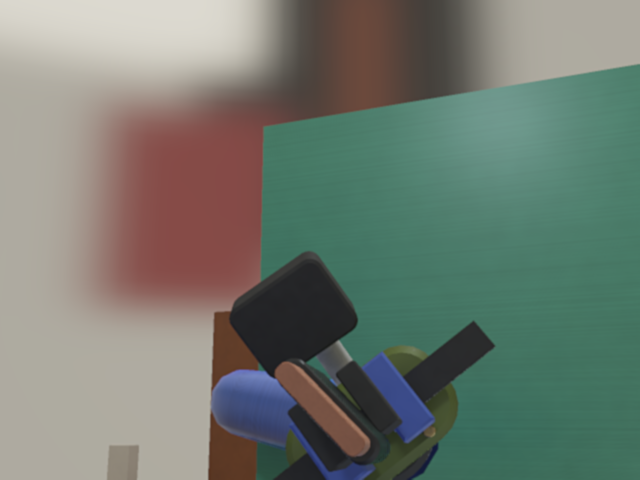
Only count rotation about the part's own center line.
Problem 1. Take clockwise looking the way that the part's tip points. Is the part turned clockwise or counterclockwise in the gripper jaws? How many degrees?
clockwise, 7.6°
